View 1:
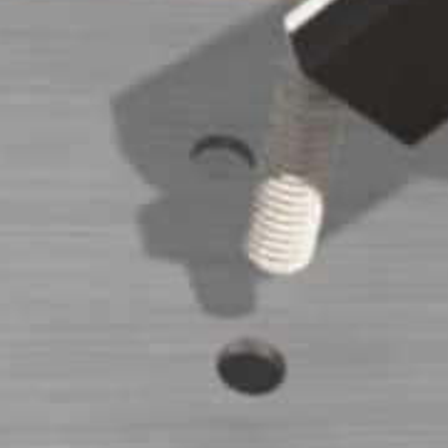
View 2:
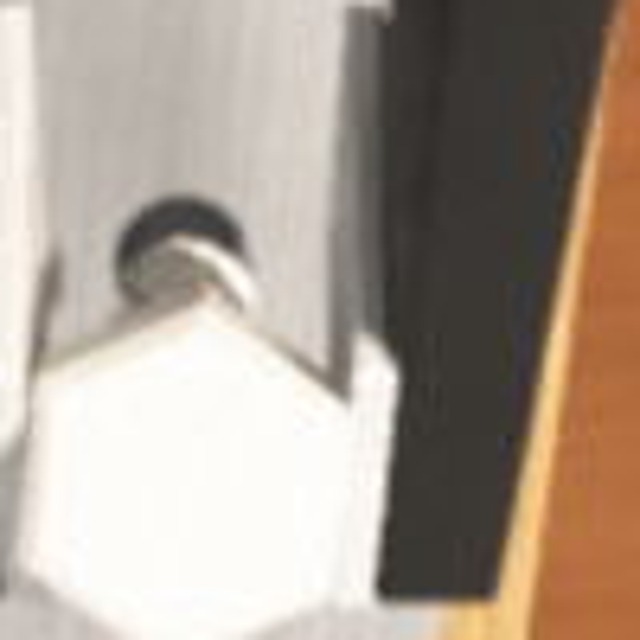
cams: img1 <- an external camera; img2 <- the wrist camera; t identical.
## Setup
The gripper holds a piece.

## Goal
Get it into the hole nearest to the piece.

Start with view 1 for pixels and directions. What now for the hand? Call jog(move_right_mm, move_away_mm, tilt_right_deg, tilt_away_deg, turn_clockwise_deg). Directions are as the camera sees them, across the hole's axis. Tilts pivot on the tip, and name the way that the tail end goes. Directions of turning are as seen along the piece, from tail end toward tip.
jog(-0.1, -0.1, 0, 0, 0)
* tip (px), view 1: [278, 248]
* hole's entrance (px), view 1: [251, 366]
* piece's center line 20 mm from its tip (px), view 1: [300, 151]
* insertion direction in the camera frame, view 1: [-0.17, 0.70, 0.69]
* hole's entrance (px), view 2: [182, 266]
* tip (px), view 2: [181, 310]
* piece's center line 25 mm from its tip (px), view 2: [182, 362]
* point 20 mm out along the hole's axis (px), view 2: [182, 298]
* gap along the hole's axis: 27 mm
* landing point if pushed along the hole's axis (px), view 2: [181, 264]
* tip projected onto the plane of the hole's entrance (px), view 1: [252, 366]
